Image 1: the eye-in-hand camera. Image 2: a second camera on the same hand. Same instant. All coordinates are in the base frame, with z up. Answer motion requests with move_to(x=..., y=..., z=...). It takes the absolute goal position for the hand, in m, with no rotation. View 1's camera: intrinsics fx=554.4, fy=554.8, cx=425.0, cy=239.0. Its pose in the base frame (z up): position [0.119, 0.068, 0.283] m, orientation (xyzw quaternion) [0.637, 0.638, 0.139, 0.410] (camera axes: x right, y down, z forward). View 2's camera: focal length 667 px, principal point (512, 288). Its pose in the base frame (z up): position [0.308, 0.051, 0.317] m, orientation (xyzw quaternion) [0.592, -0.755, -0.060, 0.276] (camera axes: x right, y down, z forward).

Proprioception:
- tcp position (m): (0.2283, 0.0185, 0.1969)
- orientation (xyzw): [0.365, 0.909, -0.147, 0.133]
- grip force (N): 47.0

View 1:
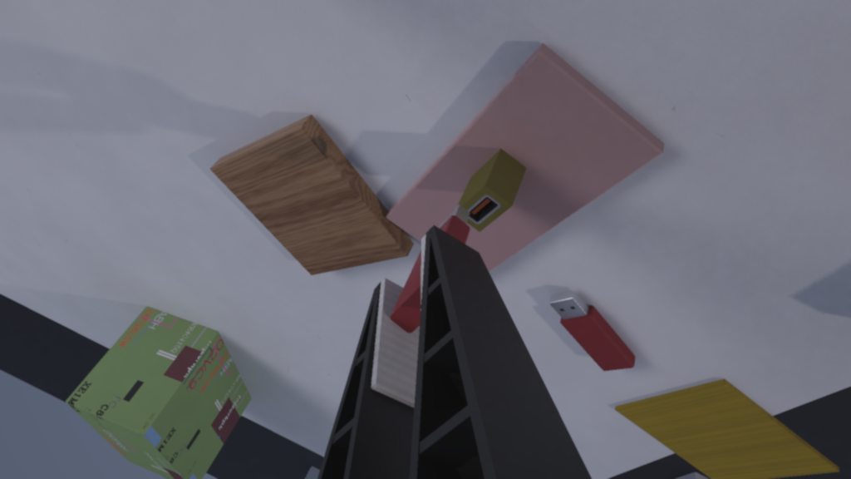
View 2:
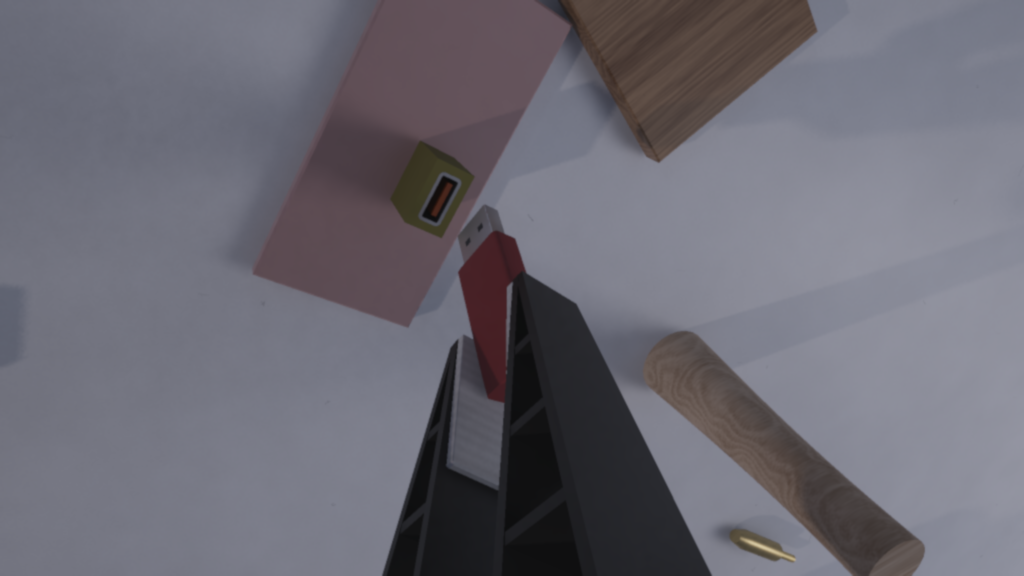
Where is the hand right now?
(0.2283, 0.0185, 0.1969)
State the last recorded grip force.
47.0 N
